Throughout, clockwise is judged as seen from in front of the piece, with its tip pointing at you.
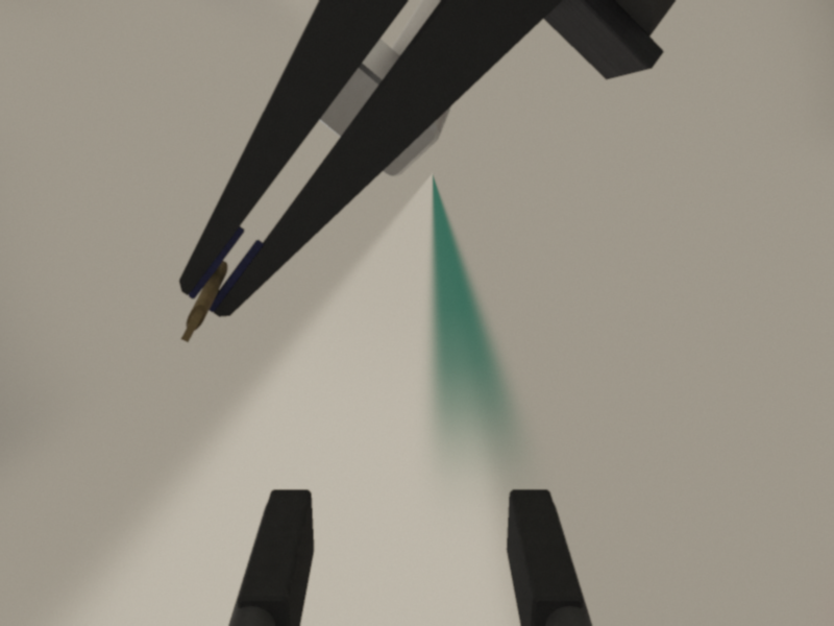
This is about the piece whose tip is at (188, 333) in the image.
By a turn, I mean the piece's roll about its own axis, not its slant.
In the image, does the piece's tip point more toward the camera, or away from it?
Toward
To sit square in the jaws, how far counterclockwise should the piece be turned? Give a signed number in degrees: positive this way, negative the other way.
-9
